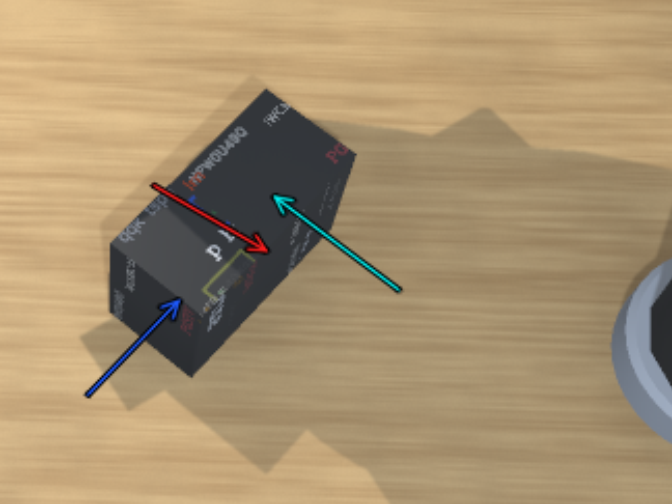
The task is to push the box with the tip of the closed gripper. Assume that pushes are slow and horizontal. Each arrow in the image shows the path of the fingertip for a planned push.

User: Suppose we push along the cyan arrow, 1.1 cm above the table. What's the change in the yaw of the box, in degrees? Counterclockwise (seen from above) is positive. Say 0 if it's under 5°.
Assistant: 47
